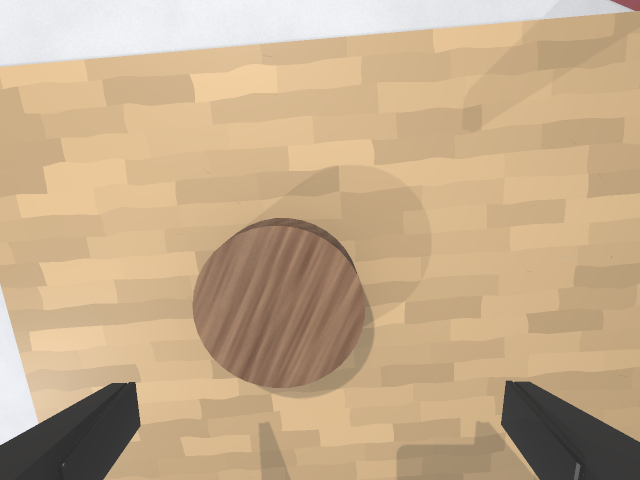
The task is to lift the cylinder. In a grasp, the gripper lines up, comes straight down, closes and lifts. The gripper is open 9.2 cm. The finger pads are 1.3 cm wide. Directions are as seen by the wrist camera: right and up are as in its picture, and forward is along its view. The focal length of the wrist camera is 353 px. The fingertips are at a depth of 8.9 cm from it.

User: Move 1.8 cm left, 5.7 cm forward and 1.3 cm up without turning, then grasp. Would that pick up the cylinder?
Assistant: Yes.
